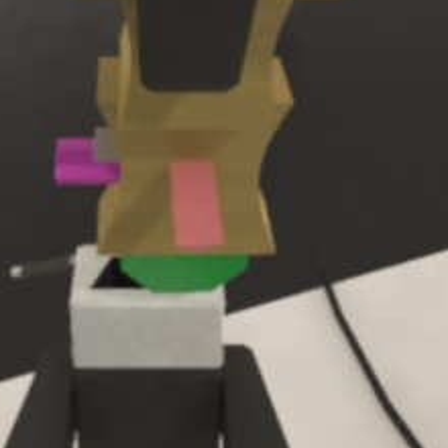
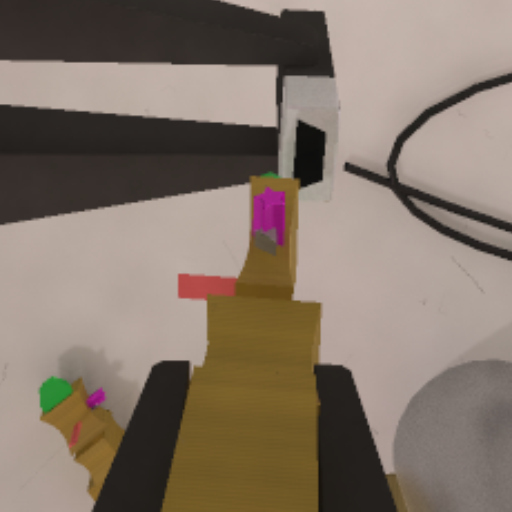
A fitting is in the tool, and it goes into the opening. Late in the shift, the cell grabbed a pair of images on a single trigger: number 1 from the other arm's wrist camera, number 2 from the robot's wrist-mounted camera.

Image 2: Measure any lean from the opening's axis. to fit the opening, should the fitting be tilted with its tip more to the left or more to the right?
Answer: left

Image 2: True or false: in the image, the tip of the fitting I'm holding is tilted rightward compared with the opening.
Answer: True

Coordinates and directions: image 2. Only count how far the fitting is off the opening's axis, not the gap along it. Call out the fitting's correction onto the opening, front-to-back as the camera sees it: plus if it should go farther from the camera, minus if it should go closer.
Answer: -3.3 mm

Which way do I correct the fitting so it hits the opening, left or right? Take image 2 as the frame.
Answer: right

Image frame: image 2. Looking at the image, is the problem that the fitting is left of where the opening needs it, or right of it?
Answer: It's left of it.

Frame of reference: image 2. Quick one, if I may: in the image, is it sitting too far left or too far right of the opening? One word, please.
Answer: left

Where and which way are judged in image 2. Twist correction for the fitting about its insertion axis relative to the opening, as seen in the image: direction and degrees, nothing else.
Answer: clockwise 2°
